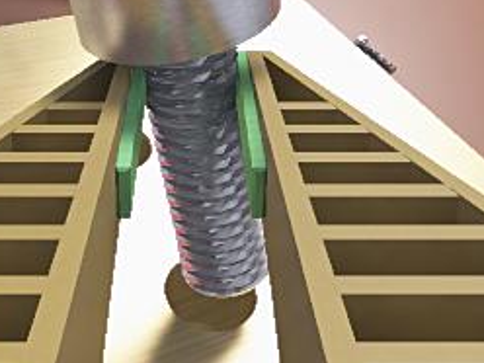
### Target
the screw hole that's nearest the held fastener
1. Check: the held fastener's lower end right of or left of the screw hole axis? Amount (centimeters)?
right, 0.19 cm

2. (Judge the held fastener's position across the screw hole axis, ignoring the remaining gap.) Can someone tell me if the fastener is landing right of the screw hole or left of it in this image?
It's landing right of it.

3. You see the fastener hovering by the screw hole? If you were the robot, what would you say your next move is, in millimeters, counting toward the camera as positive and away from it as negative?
+2.3 mm

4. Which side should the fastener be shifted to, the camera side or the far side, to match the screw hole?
The camera side, 2.3 mm.

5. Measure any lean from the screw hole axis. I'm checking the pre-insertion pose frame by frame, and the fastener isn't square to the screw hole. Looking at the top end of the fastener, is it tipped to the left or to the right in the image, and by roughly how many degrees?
To the left, about 19°

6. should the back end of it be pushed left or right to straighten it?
right

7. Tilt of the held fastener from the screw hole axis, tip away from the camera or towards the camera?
towards

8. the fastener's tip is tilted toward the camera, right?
yes

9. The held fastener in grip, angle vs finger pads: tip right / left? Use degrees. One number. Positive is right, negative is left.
+10
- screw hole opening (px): (210, 291)
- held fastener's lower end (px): (227, 267)
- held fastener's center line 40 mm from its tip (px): (188, 61)
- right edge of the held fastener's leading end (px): (269, 267)
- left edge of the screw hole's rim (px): (165, 279)
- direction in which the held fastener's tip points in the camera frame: [0.17, 0.90, 0.41]
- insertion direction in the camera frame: [-0.14, 0.84, 0.52]
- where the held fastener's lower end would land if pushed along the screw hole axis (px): (223, 284)
